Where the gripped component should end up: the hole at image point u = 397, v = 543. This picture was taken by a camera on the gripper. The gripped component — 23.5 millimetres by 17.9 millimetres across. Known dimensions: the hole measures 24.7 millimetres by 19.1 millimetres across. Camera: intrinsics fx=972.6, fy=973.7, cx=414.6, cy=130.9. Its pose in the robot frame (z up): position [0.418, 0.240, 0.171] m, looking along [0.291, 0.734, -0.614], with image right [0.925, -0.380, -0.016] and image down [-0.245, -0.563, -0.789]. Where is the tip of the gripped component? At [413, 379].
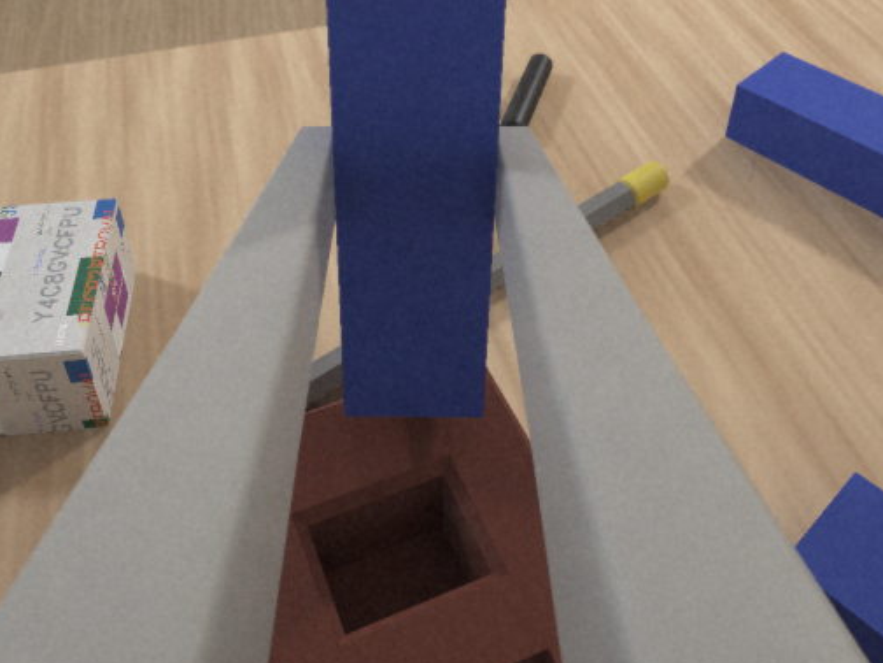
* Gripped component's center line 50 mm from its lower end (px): [415, 134]
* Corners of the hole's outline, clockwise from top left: [306, 519], [443, 468], [492, 567], [344, 628]
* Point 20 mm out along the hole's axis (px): [393, 471]
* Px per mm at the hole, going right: 6.2
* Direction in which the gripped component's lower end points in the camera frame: [0.00, 0.87, 0.50]
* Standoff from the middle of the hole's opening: 8 mm
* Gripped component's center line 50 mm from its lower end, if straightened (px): [408, 161]
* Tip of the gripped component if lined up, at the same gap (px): [395, 515]
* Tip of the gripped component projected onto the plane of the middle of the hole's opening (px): [414, 407]
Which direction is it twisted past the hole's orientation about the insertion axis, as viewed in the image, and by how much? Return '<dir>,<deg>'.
clockwise,22
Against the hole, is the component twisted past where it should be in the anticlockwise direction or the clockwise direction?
clockwise
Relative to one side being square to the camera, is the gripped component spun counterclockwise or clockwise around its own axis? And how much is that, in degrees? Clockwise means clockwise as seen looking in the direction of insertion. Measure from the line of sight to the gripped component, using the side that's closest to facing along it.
0°
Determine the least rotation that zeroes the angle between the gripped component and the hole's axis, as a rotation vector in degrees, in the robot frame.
[7, -4, 0]
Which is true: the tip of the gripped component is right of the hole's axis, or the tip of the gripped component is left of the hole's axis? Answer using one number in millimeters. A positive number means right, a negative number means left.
4
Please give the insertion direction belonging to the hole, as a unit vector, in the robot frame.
[0.00, 0.00, -1.00]
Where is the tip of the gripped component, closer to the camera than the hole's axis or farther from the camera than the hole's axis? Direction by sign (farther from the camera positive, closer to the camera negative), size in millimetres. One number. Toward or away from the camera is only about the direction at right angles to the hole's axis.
26
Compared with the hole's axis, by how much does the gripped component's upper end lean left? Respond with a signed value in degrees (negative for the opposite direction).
-1
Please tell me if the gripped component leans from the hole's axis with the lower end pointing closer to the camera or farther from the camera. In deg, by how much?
Closer, 8°
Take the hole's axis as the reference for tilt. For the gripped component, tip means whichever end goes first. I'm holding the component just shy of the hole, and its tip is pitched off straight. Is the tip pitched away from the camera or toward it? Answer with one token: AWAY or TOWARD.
TOWARD
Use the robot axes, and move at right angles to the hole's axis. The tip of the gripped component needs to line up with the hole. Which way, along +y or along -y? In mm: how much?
-y, 23 mm
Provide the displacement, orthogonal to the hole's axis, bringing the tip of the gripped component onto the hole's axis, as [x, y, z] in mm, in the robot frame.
[-12.5, -23.0, 0.0]
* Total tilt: 8°
